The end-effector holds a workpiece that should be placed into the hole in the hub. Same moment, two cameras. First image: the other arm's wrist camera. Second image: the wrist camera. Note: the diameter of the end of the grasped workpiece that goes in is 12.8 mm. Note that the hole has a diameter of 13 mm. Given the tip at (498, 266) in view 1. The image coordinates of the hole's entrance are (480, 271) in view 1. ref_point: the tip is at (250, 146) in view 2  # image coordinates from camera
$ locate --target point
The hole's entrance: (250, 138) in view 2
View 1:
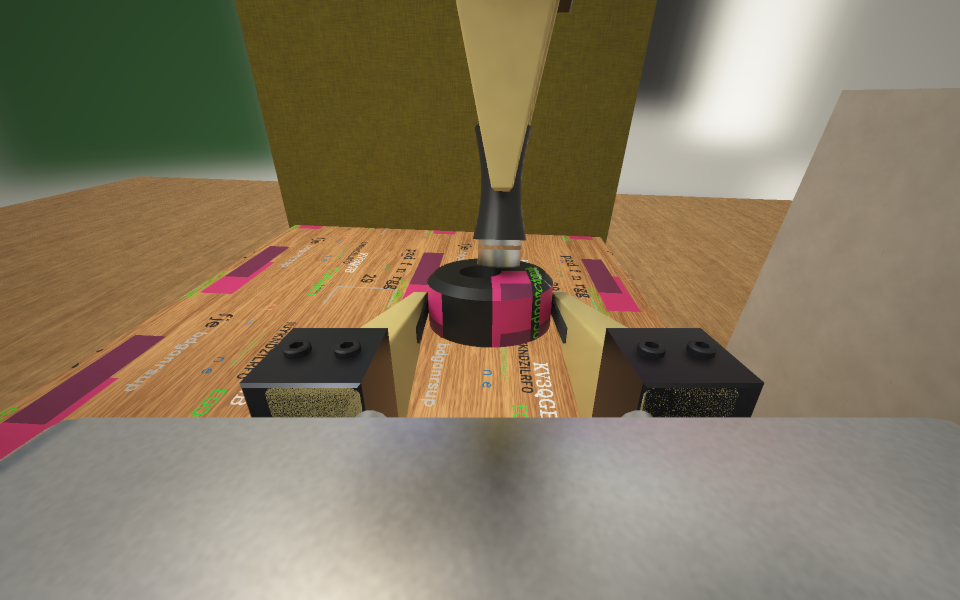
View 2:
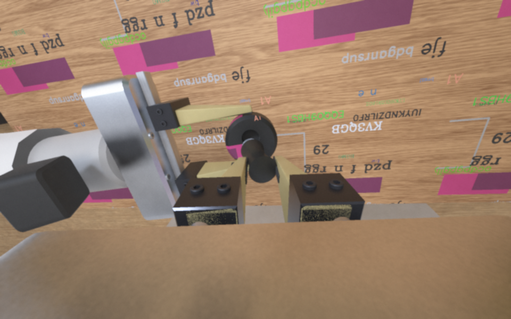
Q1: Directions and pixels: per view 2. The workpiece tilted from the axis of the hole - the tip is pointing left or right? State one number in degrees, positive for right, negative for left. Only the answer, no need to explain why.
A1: -10.7

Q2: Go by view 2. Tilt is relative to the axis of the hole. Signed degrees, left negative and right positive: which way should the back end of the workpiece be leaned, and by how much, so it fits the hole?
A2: -10.7°

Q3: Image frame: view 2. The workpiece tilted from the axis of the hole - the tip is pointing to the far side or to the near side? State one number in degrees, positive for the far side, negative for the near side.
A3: 1.0

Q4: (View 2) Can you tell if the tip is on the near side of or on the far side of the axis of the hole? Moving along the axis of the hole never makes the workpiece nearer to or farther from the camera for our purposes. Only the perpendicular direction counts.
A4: Far side

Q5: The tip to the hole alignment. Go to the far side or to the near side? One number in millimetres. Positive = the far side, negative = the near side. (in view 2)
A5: -5.7
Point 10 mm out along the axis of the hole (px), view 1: (480, 239)
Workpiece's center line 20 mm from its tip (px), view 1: (500, 198)
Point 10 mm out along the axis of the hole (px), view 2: (250, 142)
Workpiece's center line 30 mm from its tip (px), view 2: (259, 163)
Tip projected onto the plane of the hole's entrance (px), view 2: (250, 145)
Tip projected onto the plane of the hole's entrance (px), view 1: (498, 272)

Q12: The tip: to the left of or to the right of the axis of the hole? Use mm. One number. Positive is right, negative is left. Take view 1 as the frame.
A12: 5.7

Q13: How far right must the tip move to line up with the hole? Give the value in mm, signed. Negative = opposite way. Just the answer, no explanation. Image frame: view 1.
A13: -5.7
